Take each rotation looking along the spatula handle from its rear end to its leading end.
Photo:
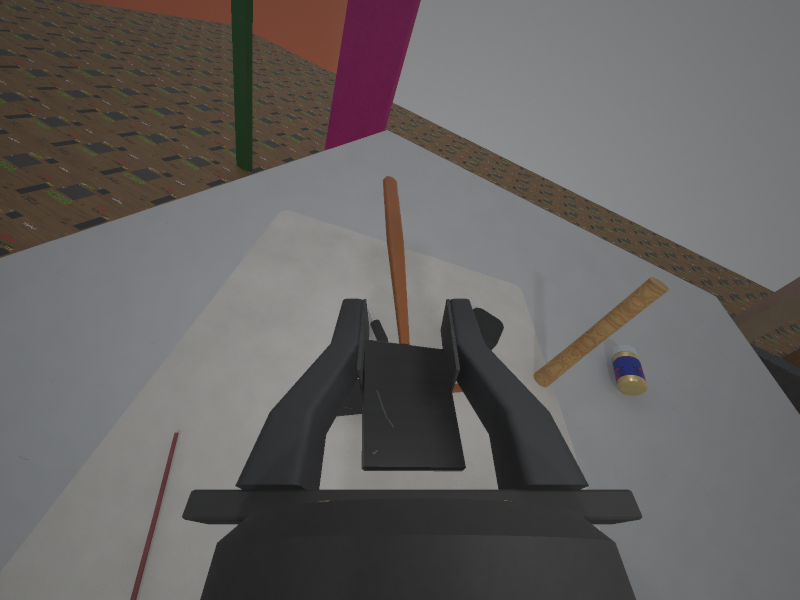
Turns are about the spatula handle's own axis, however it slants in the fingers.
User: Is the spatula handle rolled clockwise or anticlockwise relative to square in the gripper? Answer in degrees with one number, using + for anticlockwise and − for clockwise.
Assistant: -19
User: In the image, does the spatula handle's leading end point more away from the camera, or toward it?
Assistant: Away
